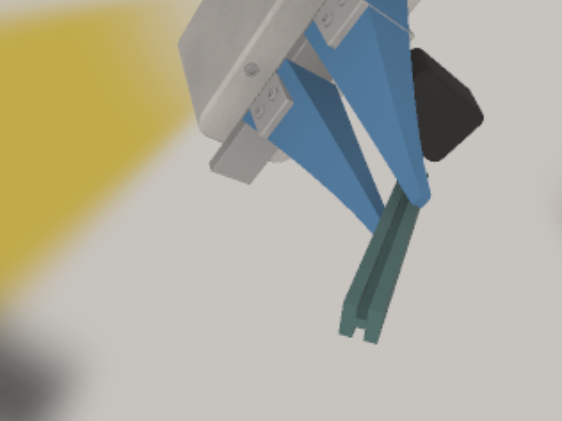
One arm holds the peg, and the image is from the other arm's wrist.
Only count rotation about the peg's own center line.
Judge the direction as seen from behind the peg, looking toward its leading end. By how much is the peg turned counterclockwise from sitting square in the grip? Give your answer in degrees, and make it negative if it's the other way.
-31.5
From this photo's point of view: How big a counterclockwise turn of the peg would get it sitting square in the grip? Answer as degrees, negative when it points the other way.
-31.5
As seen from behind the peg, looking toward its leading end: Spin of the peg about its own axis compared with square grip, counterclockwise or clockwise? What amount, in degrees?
clockwise, 31.5 deg
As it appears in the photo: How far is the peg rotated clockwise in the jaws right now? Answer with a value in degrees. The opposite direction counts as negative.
-31.5
